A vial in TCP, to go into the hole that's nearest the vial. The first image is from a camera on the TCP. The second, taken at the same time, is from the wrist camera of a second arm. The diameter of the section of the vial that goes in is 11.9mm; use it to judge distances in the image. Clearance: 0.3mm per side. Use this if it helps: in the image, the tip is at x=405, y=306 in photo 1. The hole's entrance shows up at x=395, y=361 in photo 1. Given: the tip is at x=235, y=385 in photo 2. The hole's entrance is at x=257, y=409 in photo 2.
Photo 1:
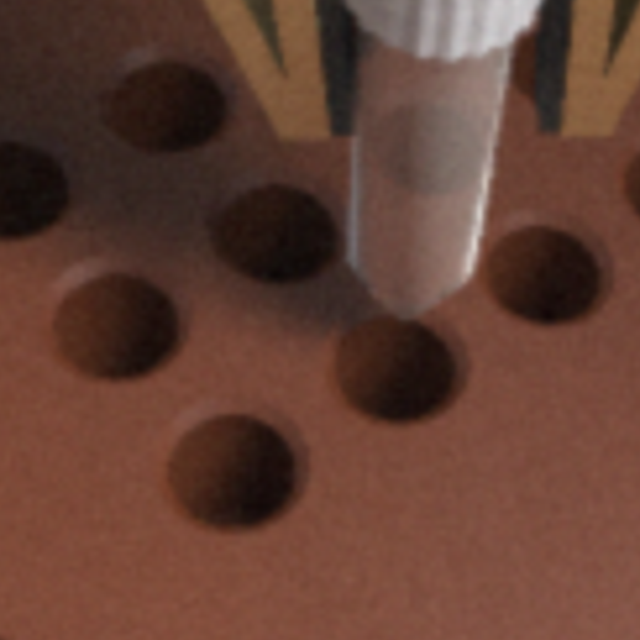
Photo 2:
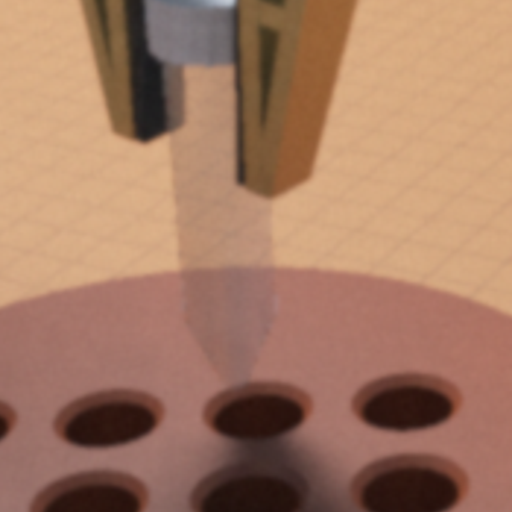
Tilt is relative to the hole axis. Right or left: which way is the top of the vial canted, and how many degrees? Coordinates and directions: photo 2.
Right, 3 degrees
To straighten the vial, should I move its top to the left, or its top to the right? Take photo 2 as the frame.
Top to the left
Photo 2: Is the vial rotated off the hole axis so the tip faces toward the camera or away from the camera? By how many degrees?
0 degrees
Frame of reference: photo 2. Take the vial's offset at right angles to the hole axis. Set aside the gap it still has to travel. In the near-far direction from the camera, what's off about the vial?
It's too near the camera.
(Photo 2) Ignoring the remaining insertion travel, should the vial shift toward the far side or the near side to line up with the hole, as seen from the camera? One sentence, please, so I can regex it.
It should shift toward the far side.
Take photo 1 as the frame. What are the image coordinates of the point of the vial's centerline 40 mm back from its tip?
x=434, y=38
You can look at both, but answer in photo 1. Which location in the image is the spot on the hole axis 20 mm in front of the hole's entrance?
x=413, y=248
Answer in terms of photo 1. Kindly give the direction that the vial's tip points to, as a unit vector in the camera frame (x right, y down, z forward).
[-0.09, 0.41, 0.91]
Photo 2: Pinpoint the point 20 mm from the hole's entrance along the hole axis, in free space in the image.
x=243, y=276
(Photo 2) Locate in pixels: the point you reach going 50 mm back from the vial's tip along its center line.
x=210, y=17
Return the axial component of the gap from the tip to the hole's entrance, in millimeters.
5.3 mm
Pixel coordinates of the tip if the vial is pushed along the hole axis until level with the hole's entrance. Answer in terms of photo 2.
x=239, y=419
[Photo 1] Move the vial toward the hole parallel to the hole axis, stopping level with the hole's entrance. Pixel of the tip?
x=400, y=334
